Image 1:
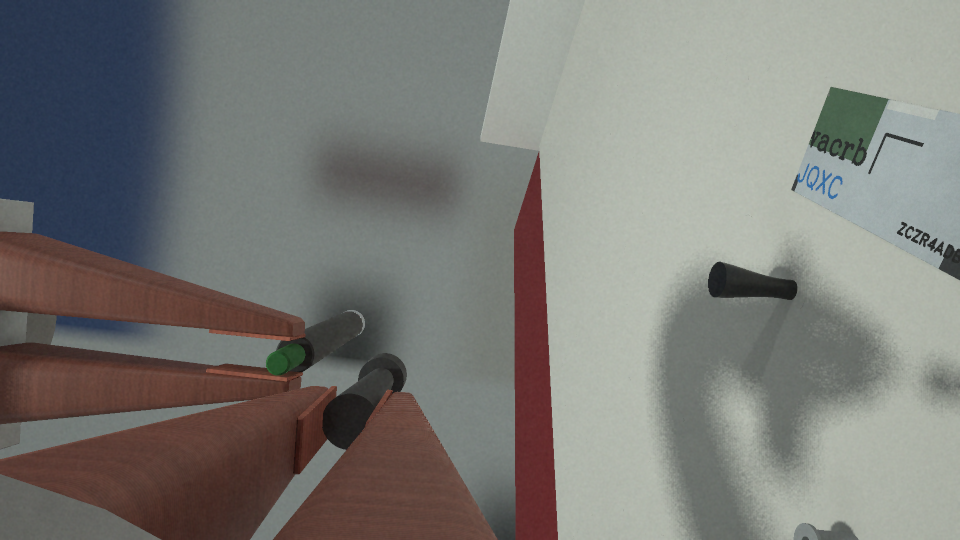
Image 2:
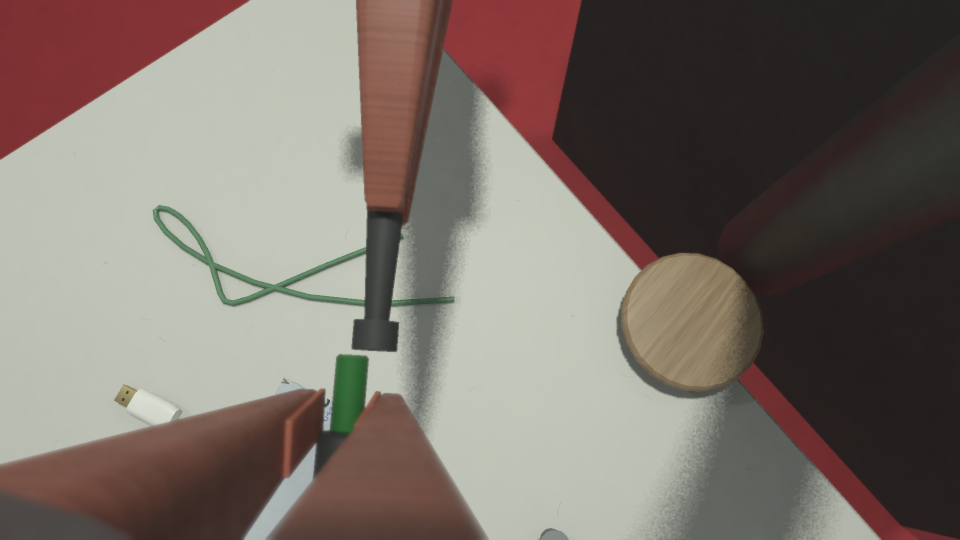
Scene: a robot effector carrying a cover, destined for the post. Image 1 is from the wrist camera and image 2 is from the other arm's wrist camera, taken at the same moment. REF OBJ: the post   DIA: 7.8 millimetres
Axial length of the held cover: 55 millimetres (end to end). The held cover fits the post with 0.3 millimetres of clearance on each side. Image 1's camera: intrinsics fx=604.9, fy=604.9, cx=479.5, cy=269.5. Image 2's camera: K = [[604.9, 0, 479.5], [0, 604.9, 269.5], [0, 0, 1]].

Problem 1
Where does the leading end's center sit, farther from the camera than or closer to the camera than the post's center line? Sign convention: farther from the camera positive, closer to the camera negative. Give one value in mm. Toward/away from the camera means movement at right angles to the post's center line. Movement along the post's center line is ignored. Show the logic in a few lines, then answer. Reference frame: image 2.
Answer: Image 2: leading end at (374, 350), post at (352, 354)
Image 1: leading end at (385, 374), post at (277, 363)
Let g be the gap along the axis, d the offset away from image 2's camera, and s the offset to the right in image 2
s ≈ 5.6 mm
In image 2 it looks 1.6 mm out along the axis: 1.0 g - 0.01 d = 1.6
In image 1 it looks -26.2 mm out along the axis: 0.34 g - 0.85 d + 0.39 s = -26.2
Solving: g = 1.9 mm, d = 34.2 mm
Final answer: 34.2
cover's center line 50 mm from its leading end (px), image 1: (354, 416)
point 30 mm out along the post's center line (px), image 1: (241, 383)
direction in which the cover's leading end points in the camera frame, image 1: [-0.01, -0.02, 1.00]
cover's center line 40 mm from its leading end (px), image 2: (384, 221)
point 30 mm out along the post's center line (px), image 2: (363, 234)
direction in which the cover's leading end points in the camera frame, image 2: [-0.05, 0.99, -0.16]
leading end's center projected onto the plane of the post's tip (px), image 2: (373, 357)
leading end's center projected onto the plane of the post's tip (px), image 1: (386, 373)
